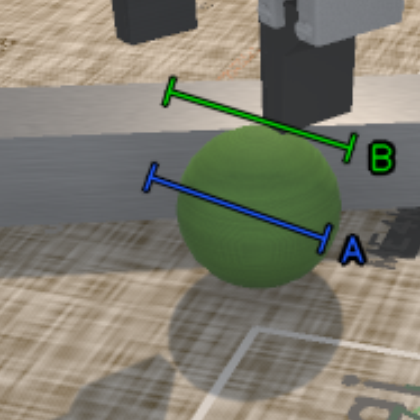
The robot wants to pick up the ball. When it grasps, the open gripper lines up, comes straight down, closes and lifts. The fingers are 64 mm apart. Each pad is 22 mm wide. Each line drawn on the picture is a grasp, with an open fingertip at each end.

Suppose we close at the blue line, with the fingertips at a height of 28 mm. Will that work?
Yes
